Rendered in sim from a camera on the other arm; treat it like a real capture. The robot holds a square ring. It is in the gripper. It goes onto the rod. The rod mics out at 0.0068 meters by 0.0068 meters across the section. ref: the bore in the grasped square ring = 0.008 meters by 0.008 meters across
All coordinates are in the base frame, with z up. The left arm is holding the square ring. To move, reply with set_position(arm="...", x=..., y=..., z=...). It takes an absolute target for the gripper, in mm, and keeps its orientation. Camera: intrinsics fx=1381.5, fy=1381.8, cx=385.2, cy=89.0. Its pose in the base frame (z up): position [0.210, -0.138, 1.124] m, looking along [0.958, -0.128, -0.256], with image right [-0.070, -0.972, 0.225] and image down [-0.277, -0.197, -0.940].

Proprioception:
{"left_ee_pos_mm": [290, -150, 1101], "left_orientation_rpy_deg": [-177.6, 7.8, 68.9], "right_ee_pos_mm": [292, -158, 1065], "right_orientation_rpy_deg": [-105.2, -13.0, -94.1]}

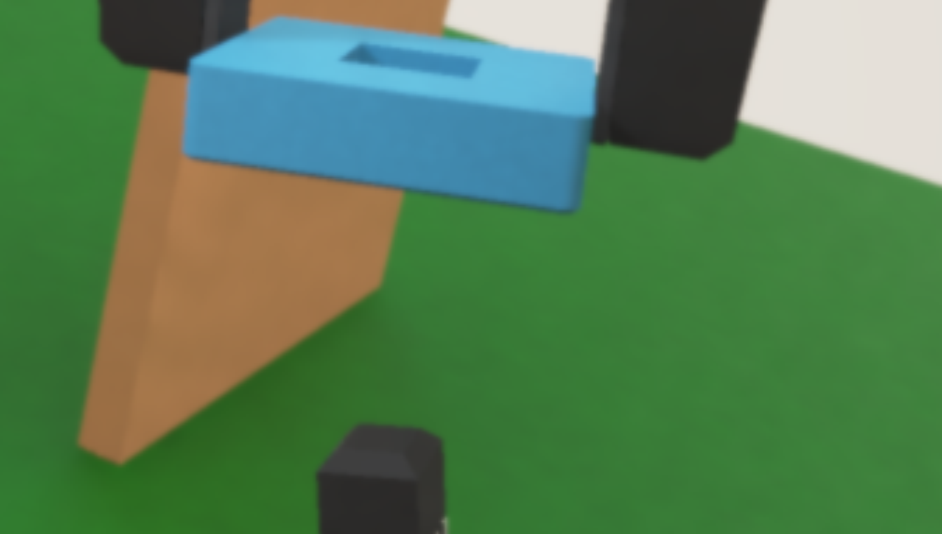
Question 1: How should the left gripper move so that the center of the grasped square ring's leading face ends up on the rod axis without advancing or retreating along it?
set_position(arm="left", x=292, y=-148, z=1100)
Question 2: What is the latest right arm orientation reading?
[-105.2, -13.0, -94.1]
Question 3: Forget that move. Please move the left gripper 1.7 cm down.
set_position(arm="left", x=290, y=-150, z=1084)
